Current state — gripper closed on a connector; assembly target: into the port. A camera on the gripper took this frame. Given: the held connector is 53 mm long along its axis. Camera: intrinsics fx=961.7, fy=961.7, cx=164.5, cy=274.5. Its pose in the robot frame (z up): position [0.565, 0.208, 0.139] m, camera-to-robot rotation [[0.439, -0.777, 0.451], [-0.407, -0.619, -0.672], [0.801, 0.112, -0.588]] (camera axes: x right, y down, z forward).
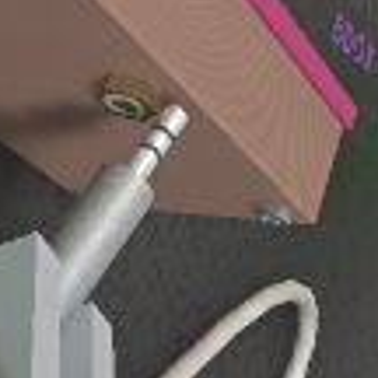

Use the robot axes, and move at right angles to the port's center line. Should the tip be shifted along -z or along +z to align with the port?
-z

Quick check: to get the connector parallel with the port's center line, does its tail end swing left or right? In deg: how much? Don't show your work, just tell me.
15° right

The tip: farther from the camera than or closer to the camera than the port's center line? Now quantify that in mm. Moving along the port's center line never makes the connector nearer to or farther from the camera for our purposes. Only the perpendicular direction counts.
5.8 mm closer

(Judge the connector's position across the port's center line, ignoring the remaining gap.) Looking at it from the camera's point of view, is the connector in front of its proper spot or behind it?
front

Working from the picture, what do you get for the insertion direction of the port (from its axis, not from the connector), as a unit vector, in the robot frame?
[0.96, 0.29, 0.00]

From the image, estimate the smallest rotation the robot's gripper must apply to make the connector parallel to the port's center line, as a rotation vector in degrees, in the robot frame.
[-2, 5, 16]

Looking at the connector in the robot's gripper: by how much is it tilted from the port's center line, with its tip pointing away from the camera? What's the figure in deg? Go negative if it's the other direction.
8

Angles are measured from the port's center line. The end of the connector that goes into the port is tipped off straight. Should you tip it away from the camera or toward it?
toward

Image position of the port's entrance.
[124, 105]

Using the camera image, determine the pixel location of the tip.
[178, 111]

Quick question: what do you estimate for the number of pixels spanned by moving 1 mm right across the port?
6.7

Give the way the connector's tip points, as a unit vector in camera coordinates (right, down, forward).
[0.51, -0.77, 0.38]

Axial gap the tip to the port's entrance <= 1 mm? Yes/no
Yes

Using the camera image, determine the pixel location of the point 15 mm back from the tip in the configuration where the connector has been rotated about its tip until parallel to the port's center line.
[146, 206]

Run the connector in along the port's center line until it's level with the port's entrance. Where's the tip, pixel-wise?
[179, 108]
